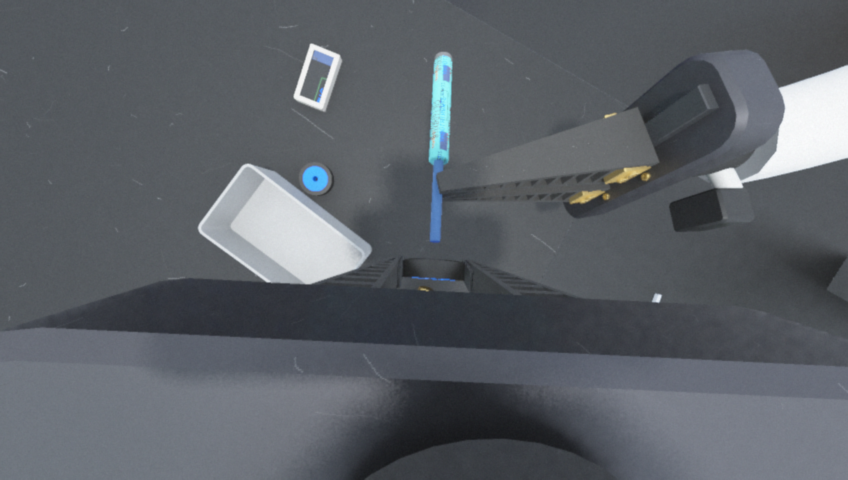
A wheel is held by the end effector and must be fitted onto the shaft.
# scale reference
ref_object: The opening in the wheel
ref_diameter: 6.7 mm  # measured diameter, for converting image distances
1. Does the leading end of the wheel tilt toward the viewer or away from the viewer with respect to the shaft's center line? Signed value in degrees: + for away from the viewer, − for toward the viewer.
-3
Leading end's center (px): (434, 261)
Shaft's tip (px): (434, 241)
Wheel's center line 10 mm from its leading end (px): (433, 277)
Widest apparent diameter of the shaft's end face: 10 px
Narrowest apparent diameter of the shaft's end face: 2 px
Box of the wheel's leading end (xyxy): [403, 257, 464, 264]
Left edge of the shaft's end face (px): (429, 241)
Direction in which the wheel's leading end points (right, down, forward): [0.06, -0.99, 0.15]
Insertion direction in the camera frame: [0.05, -0.98, 0.21]
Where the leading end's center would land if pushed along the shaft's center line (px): (434, 244)
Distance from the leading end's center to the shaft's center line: 8.3 mm
